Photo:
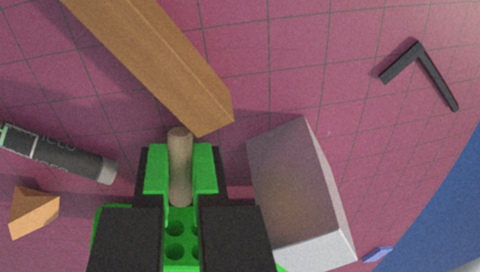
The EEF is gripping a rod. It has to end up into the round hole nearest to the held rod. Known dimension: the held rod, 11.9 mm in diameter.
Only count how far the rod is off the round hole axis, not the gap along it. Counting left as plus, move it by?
2 mm
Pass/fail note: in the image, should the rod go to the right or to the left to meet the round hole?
To the left
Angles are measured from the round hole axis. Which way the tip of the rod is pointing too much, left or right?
It points too much to the right.
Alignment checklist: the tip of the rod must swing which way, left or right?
left
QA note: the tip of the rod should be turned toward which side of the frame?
Left
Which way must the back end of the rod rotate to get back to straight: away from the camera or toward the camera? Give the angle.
Toward the camera, 18°
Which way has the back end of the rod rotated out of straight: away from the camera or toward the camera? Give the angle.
Away from the camera, 18°
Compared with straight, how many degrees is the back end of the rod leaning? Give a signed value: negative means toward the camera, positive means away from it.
+18°
